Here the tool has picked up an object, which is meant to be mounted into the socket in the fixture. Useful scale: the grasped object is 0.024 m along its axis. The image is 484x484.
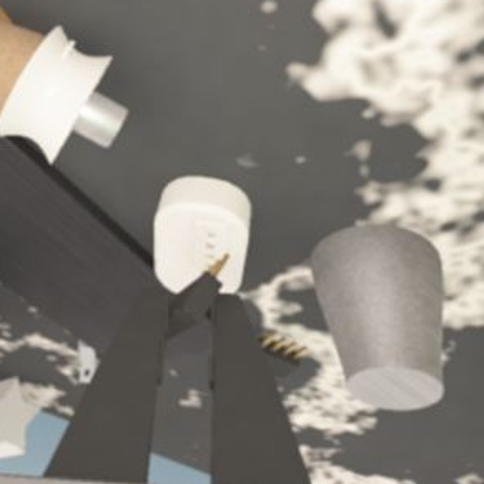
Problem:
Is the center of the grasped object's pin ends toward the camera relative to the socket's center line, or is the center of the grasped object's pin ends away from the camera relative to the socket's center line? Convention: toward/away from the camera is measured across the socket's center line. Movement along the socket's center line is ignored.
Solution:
Away
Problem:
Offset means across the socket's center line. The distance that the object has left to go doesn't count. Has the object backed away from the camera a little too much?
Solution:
Yes
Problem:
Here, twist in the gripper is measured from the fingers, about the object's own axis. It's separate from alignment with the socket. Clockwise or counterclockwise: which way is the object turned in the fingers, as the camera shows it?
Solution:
clockwise
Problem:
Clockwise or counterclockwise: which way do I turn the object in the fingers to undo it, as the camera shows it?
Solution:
counterclockwise
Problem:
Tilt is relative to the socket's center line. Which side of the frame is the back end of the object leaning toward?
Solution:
Left
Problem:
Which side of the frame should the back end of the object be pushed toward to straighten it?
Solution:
Right
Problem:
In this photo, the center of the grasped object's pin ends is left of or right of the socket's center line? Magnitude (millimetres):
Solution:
Right, 2.3 mm
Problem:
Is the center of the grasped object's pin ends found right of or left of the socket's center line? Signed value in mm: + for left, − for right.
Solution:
-2.3
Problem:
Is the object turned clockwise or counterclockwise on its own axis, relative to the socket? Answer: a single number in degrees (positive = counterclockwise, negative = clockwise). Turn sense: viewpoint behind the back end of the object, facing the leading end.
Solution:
-26
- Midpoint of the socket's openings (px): (210, 252)
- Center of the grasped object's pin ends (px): (215, 263)
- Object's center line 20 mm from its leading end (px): (182, 314)
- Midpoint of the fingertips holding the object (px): (190, 294)
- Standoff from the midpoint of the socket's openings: 1.7 mm
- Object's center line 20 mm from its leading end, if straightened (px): (207, 323)
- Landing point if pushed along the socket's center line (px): (216, 259)
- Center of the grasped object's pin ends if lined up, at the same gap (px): (209, 256)
